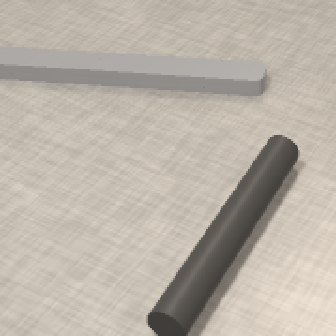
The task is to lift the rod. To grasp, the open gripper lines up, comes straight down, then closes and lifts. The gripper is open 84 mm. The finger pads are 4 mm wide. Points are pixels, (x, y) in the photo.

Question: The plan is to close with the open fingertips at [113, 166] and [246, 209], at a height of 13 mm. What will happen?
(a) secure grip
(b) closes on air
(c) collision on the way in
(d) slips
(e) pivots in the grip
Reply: c
